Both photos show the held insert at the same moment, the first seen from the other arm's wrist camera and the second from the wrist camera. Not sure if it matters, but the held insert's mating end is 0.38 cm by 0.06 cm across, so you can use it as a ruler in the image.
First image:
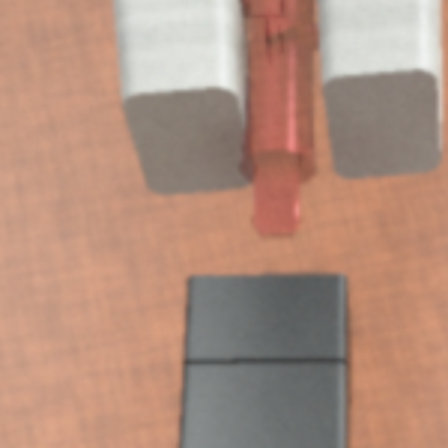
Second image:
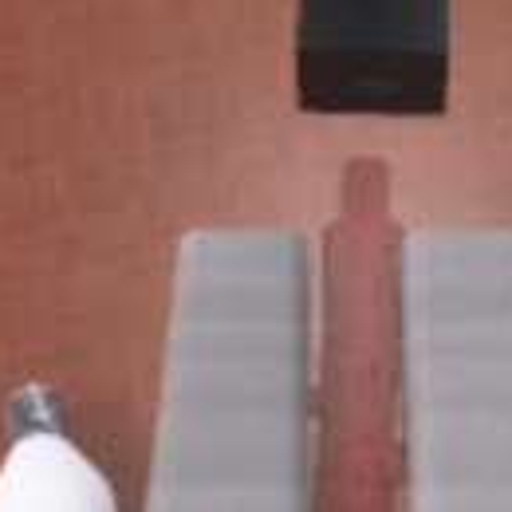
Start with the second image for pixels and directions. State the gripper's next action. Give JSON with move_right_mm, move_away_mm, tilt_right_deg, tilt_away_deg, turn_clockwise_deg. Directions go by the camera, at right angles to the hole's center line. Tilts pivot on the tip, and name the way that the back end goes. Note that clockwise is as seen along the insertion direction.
{"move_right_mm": 0.1, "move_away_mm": -0.2, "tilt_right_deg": 0, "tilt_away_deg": 0, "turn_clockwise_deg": 0}
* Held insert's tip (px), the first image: (276, 235)
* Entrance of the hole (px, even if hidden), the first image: (271, 307)
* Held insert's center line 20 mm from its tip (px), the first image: (280, 39)
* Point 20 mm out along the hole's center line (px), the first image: (277, 103)
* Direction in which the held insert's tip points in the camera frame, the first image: [0.02, 0.92, -0.40]
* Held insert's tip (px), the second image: (366, 158)
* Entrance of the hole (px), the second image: (371, 83)
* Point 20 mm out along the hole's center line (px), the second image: (362, 309)
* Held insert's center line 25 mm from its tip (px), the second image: (355, 468)
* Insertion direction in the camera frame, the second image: [0.06, -0.79, 0.62]
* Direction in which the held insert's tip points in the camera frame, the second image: [0.06, -0.79, 0.62]
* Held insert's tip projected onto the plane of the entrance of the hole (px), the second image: (369, 84)
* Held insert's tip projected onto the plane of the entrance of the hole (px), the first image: (274, 309)

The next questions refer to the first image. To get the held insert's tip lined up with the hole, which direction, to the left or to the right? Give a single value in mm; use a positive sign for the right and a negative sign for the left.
-0.2

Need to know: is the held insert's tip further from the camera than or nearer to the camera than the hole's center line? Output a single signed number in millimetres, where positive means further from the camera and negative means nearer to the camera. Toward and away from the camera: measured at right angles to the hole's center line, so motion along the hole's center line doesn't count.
0.2
